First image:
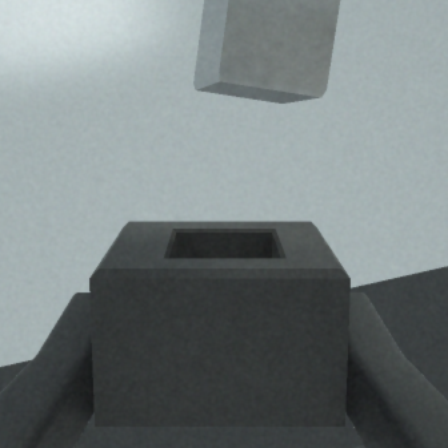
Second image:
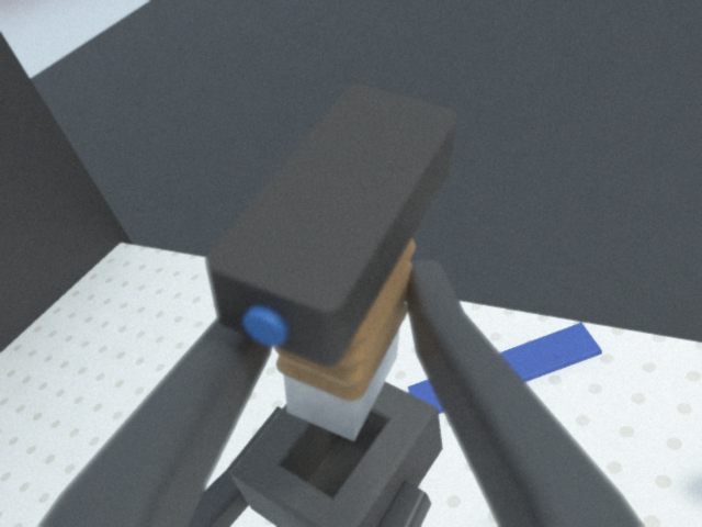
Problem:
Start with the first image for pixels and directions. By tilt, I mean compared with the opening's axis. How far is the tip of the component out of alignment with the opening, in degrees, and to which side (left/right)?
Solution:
8 degrees, left

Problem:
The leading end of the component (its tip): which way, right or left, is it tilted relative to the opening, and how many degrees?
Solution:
Left, 8°

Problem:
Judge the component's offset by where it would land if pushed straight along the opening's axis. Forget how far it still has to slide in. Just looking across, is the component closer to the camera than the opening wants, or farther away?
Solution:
farther away

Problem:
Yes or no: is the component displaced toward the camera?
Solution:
No

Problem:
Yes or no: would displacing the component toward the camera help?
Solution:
Yes

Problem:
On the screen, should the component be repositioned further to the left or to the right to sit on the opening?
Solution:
It should be repositioned further to the left.

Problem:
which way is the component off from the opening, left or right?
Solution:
right

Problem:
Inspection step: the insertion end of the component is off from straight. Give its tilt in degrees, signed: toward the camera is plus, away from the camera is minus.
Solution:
5°

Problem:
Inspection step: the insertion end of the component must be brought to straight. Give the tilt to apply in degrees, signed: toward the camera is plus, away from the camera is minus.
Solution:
-5°

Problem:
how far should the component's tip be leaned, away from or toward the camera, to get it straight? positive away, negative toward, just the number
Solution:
+5°
